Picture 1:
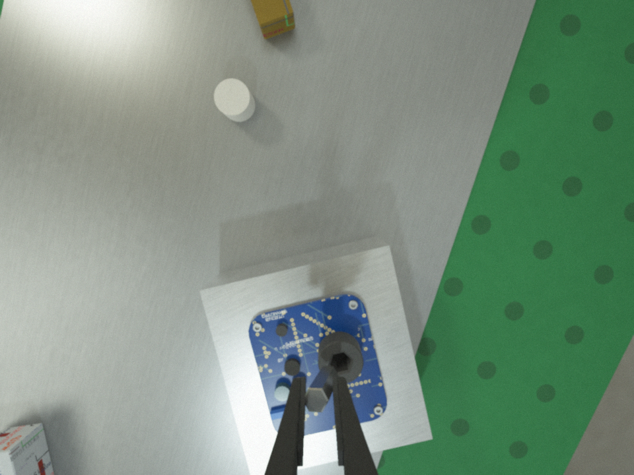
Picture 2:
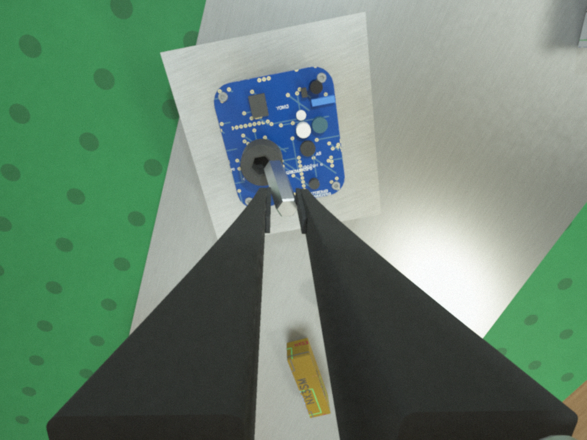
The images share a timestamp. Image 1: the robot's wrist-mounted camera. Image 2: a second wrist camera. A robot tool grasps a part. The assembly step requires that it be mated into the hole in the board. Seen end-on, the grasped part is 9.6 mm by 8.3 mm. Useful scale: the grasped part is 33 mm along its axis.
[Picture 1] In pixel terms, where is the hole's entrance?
(340, 363)
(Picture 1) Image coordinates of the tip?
(328, 375)
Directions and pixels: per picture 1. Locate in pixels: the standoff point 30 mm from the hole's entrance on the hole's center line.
(345, 397)
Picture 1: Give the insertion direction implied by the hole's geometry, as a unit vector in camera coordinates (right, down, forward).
[0.00, -0.11, 0.99]
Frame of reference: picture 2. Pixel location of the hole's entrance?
(261, 166)
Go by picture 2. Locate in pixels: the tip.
(274, 168)
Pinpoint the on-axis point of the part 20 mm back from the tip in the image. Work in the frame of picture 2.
(282, 191)
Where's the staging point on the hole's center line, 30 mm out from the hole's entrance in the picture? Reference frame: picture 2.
(259, 188)
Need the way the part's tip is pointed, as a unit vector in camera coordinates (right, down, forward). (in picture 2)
[-0.21, -0.59, 0.78]
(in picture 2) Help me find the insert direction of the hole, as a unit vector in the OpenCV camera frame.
[-0.04, -0.43, 0.90]
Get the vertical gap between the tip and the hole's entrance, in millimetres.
8 mm
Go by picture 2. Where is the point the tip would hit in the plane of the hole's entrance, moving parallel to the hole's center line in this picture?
(274, 162)
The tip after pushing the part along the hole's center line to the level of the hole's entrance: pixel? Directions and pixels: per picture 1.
(327, 367)
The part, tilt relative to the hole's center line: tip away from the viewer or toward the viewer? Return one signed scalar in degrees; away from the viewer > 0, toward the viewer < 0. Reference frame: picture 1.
12
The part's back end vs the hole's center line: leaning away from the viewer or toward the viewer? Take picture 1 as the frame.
Toward
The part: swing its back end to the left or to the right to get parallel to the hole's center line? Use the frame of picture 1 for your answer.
Right
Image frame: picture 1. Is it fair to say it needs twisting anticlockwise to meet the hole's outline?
Yes
